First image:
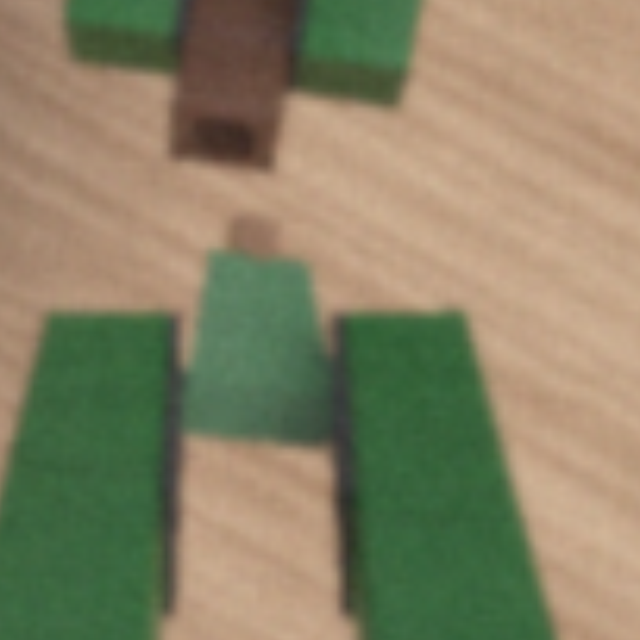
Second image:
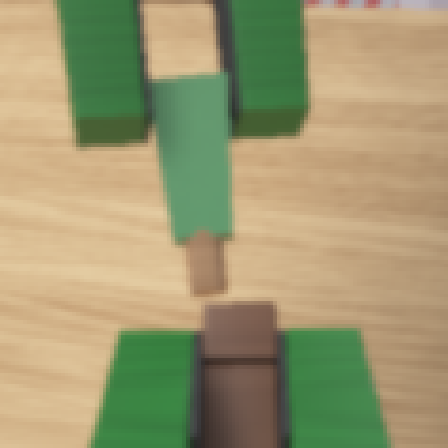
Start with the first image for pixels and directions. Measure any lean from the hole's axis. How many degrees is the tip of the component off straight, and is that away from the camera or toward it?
20°, away from the camera

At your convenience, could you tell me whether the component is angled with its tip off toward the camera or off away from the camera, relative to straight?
Away

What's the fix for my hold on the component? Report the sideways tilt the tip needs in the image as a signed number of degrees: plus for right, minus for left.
4°

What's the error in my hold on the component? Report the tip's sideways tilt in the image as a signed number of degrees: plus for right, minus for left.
-4°

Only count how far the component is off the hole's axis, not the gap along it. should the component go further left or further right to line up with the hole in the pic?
further left

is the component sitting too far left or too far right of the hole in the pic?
too far right

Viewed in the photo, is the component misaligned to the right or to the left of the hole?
Right

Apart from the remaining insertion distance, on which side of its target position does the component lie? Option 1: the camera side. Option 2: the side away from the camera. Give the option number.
2

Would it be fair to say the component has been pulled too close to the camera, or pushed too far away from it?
pushed

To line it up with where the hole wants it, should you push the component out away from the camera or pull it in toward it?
Pull in
